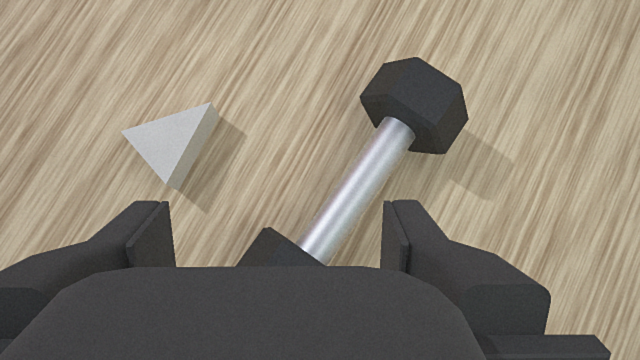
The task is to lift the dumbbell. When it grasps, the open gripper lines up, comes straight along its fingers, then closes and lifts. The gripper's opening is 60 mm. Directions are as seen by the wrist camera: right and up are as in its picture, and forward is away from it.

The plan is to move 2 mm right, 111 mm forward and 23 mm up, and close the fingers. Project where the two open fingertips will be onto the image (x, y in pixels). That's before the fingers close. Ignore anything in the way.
(245, 168) and (356, 168)

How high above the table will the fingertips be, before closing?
72 mm

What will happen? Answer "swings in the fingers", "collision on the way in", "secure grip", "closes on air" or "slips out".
closes on air
